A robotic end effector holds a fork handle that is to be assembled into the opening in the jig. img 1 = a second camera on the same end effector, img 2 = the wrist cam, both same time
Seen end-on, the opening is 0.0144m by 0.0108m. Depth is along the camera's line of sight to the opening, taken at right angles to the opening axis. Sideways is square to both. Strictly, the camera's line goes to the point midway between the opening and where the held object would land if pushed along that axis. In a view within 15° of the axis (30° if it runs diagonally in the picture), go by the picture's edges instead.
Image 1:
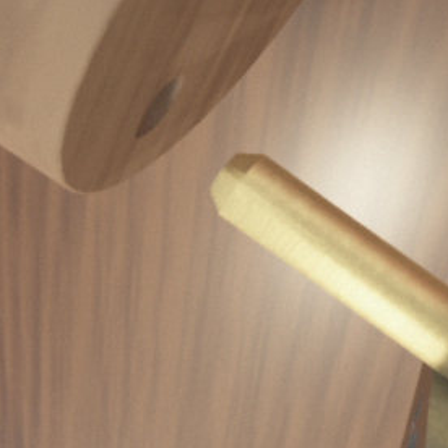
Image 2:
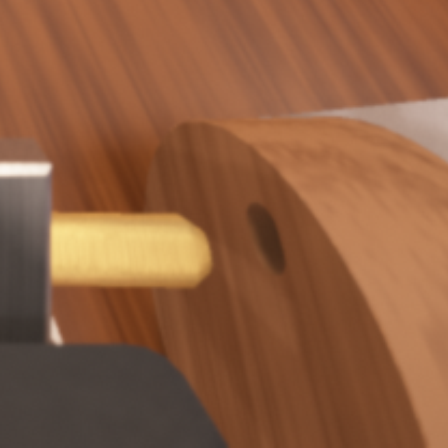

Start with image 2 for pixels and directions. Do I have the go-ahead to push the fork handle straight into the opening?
Not yet. Tilt the fork handle's tail end 2 deg down in the image, pivoting on its leading end. Move the fork handle 0.0020 m up in the image and 0.0051 m away from the camera. Then push it straight in.
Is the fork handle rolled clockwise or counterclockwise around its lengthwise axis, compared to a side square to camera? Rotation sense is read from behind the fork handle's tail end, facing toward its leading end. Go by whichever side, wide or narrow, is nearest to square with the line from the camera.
Clockwise
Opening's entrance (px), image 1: [160, 106]
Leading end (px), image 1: [223, 170]
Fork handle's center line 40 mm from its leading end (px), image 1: [407, 302]
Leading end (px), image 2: [202, 250]
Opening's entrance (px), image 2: [264, 238]
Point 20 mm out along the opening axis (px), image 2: [176, 240]
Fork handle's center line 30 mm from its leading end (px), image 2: [62, 248]
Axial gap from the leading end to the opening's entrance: 0.0172 m
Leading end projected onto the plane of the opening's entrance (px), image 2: [282, 248]
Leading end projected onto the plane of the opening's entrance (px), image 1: [142, 117]
